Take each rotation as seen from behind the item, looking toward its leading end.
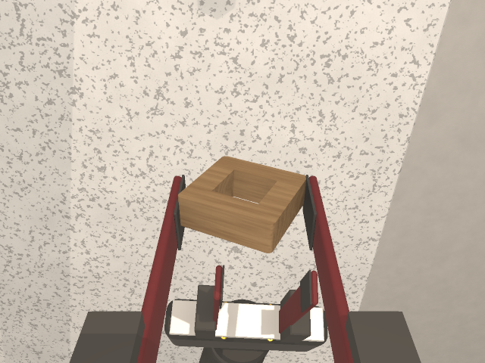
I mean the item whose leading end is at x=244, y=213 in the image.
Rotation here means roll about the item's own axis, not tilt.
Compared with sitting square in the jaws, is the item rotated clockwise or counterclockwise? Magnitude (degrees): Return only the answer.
Clockwise, 25°

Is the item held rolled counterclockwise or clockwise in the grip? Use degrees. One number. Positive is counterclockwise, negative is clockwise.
-25
